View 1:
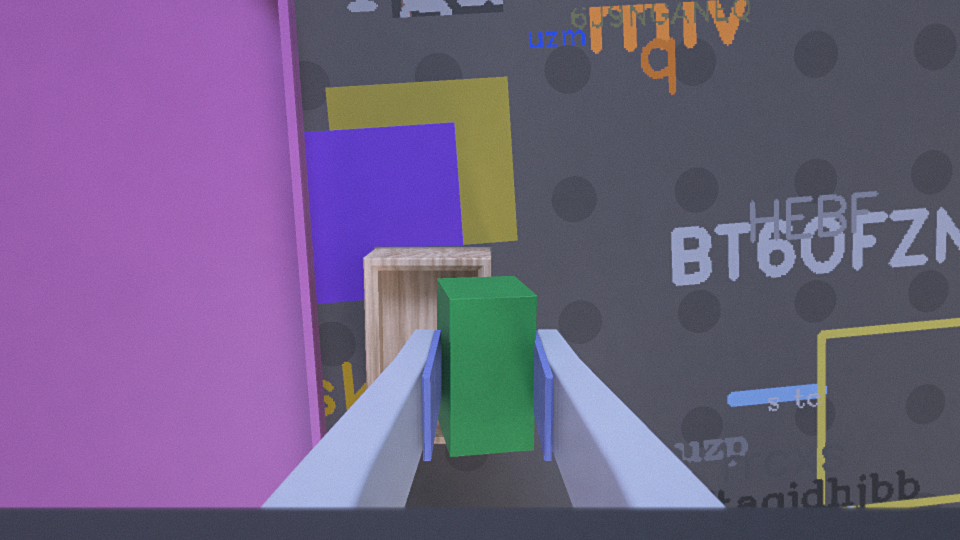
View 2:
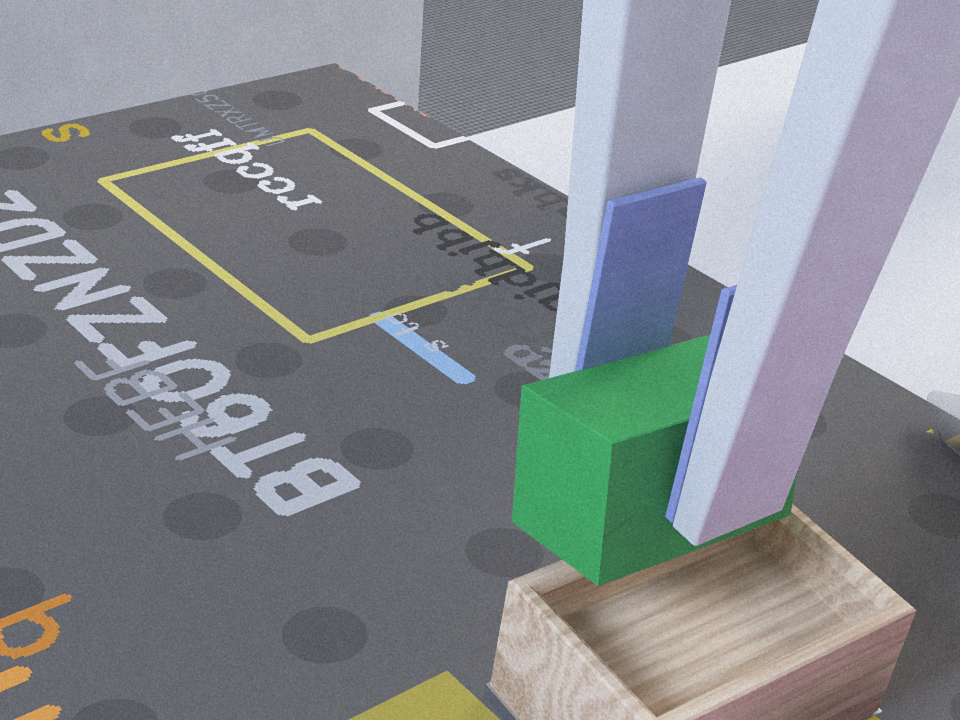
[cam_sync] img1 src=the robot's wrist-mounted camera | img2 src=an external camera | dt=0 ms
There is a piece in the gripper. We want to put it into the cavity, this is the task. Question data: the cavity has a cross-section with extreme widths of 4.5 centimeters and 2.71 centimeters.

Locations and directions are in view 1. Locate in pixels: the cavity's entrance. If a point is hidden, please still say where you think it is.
(428,352)
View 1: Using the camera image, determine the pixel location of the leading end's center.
(475,347)
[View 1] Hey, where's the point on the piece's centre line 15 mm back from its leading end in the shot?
(486,366)
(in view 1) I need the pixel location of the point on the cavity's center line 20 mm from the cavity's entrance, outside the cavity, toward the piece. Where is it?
(422,374)
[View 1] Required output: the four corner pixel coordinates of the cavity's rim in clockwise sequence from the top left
(376,271), (477,271), (477,431), (380,431)
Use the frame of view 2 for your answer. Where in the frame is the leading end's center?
(652,519)
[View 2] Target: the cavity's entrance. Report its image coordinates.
(715,594)
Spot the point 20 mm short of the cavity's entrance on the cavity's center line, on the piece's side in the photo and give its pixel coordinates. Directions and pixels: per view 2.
(744,492)
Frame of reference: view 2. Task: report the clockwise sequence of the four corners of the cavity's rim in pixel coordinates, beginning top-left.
(542,586), (763,496), (883,601), (658,709)
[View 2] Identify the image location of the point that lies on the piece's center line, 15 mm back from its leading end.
(662,432)
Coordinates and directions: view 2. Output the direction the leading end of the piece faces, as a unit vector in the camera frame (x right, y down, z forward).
[-0.05, 0.90, 0.42]
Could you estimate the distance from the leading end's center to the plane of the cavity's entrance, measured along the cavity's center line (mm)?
5.7 mm
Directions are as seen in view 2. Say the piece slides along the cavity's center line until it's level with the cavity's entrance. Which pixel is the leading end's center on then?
(646,547)
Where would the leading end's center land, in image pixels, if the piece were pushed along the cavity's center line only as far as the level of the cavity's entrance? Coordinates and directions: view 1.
(475,342)
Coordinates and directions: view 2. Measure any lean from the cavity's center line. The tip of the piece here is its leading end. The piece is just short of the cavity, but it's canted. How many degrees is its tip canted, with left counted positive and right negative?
-6.4°
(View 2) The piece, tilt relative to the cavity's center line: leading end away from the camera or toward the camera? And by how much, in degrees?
toward, 9.1 deg
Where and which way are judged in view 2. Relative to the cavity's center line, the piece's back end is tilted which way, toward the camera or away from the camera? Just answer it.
away
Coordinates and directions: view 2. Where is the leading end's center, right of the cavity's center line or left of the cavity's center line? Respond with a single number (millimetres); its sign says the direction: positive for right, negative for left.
-11.8
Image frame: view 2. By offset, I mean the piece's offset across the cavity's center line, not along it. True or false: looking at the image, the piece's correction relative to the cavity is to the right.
True
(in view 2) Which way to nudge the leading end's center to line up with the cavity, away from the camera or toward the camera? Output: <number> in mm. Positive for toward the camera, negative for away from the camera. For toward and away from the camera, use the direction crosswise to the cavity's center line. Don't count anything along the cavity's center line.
6.0
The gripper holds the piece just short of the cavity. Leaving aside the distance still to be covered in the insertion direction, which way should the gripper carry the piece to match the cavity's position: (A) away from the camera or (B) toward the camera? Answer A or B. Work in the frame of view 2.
B
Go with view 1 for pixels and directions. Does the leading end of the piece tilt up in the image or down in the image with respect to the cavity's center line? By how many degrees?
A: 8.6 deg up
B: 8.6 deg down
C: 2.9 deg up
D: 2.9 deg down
C
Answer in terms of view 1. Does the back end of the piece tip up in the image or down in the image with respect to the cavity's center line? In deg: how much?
down, 2.9 deg
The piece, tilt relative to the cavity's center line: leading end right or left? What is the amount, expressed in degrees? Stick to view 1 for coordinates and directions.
left, 10.7 deg
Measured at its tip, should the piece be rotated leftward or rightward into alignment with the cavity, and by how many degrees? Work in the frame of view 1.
Rightward, 10.7°
